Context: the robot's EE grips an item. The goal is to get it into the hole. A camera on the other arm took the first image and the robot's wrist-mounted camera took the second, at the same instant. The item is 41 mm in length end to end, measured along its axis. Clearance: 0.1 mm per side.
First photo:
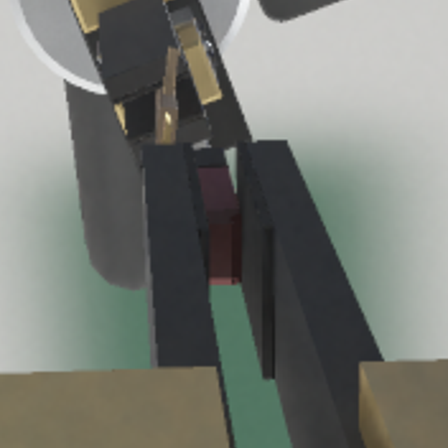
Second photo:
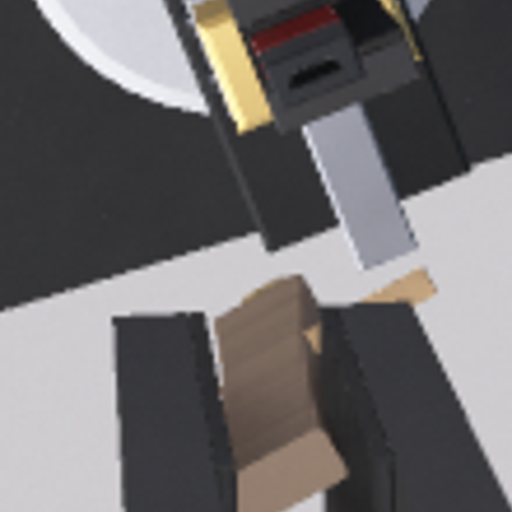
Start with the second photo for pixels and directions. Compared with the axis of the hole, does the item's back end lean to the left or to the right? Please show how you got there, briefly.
Leading end at [265, 293]
30 mm back along its center line: [274, 420]
If it were straight, that would be at [301, 424]
The difference has a component of 27.0 px to the left
At about 17.64 px/mm, that's 27.0 / 17.64 = 1.5 mm
Its back end leans asin(1.5 / 30) = 3° that way, so its leading end points to the right
Final answer: Left

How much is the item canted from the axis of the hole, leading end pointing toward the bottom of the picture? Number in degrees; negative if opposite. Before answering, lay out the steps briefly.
Leading end at [265, 293]
30 mm back along its center line: [274, 420]
If it were straight, that would be at [301, 424]
The difference has a component of 4.3 px toward the top of the picture
At about 16.9 px/mm, that's 4.3 / 16.9 = 0.3 mm
Its back end leans asin(0.3 / 30) = 1° that way, so its leading end points toward the bottom of the picture
Final answer: 1

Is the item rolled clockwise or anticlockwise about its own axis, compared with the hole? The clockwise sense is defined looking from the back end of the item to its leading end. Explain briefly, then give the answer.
Across its leading end, its midline runs from [235, 309] to [294, 276]
Matched to the hole, that would run from [233, 305] to [296, 281]
So it's rolled about 8° anticlockwise
Final answer: Anticlockwise

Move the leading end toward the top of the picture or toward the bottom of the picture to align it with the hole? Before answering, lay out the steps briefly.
Leading end at [265, 293], hole at [314, 71]
Gap along the axis ≈ 54.7 mm
Pushed straight in, it lands at [222, 141]
Its miss has a component of 68.8 px toward the bottom of the picture
Scale that way ≈ 11.13 px/mm
Offset = 68.8 / 11.13 = 6.2 mm
Final answer: Up

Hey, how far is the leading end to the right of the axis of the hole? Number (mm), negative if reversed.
-8.1

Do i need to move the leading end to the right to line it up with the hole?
Yes
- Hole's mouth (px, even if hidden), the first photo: [205, 180]
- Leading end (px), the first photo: [167, 136]
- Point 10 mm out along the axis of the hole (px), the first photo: [199, 156]
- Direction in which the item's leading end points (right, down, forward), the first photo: [-0.02, 0.22, -0.98]
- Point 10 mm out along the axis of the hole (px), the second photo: [325, 91]
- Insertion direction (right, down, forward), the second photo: [-0.02, -0.24, 0.97]
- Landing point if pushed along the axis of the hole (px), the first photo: [184, 259]
